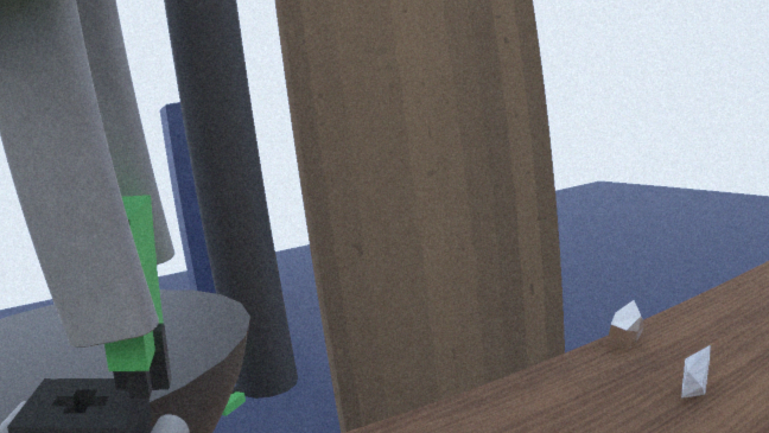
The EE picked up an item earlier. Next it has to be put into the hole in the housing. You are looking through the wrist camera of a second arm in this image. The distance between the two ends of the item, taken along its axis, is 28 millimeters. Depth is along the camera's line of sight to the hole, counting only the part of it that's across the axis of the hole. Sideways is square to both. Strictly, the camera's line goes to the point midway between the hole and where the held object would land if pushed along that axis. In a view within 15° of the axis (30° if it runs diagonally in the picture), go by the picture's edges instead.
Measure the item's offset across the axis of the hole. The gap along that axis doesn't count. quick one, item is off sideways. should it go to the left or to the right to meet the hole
to the left
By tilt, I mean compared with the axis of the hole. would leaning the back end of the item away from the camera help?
yes
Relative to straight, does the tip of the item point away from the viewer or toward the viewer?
away
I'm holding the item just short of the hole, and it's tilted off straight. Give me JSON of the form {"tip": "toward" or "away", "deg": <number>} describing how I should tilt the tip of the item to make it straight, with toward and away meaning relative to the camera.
{"tip": "toward", "deg": 5}
